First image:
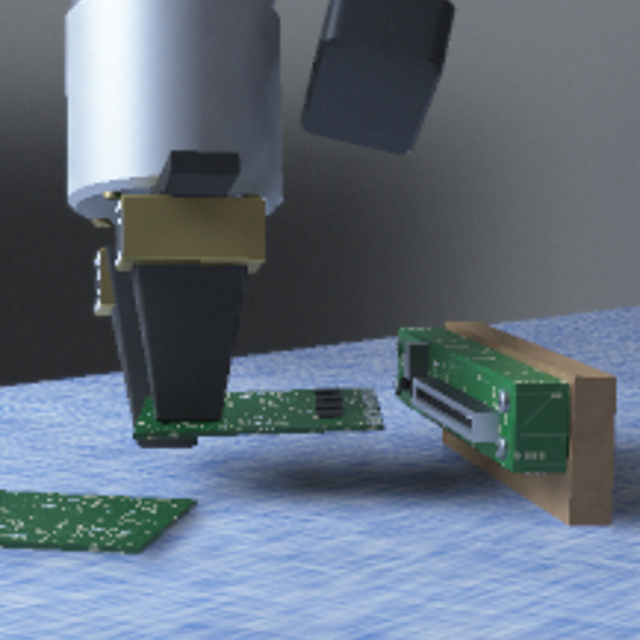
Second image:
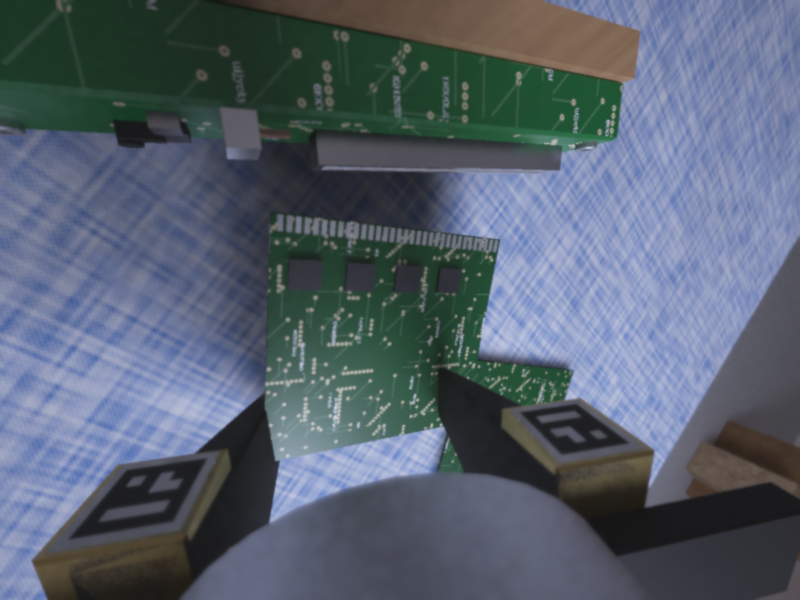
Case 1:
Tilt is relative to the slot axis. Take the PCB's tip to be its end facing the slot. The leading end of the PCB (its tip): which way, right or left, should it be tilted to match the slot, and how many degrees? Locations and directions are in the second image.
Left, 9°

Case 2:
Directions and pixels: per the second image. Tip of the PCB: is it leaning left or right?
Right.

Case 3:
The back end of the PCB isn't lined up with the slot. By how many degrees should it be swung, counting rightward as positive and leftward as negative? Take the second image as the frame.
+9°

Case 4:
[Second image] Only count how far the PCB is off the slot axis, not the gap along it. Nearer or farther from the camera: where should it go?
farther

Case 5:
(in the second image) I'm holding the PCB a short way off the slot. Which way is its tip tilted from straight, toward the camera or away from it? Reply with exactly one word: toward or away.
away

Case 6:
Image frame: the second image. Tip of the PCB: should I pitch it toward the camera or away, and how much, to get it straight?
Toward, 2°

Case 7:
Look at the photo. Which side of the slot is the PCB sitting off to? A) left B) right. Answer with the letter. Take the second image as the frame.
A

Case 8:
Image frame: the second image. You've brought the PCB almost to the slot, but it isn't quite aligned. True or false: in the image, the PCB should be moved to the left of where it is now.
False
